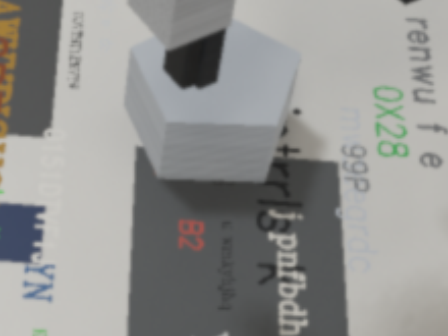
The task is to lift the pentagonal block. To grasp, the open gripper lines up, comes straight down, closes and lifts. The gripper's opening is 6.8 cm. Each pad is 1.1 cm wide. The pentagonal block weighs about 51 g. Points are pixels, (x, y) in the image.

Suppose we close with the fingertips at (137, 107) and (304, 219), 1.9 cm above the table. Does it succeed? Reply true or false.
false
